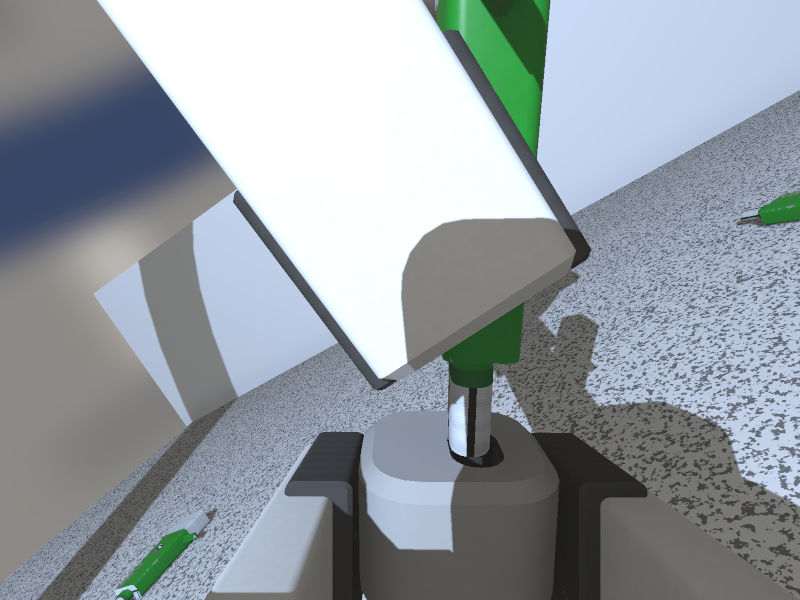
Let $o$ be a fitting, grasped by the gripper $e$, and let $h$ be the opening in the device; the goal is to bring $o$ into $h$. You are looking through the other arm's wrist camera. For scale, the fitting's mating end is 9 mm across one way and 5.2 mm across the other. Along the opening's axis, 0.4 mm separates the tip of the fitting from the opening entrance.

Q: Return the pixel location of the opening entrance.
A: [474, 447]
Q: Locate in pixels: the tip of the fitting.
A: [467, 439]
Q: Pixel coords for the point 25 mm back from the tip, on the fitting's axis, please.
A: [474, 255]
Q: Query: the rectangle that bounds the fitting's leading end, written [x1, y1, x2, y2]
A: [448, 424, 488, 456]
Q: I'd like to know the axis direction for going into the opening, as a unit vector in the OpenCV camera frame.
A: [0.00, 0.99, 0.16]
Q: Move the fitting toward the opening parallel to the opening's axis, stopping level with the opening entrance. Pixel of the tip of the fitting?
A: [467, 442]
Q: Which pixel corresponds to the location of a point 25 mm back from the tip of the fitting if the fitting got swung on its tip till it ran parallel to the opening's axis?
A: [472, 254]
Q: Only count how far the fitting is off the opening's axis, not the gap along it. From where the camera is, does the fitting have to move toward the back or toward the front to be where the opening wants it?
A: front
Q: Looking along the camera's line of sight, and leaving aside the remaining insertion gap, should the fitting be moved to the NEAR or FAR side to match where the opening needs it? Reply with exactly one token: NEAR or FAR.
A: NEAR
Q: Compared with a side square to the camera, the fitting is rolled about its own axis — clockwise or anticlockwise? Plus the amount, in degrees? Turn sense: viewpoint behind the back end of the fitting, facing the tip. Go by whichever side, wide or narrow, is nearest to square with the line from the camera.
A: 8.1° anticlockwise
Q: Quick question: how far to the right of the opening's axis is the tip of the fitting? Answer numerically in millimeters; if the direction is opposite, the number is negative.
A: -1.0
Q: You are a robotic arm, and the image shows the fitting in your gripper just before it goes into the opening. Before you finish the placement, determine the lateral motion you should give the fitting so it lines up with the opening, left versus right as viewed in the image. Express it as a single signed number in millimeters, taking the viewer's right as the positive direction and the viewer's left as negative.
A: +1.0 mm
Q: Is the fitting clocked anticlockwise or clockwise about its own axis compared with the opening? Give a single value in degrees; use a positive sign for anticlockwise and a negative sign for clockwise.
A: -1.2
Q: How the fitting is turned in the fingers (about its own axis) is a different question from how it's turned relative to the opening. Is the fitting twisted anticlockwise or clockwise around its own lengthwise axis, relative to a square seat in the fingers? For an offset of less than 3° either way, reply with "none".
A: none
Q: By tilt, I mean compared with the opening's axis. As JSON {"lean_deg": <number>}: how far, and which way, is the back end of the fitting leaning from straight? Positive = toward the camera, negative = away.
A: {"lean_deg": 3.8}
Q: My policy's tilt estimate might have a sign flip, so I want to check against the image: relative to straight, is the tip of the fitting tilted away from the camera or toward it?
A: The tip is tilted away from the camera.
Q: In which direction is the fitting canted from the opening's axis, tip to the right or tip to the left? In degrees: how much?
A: 0.6° left
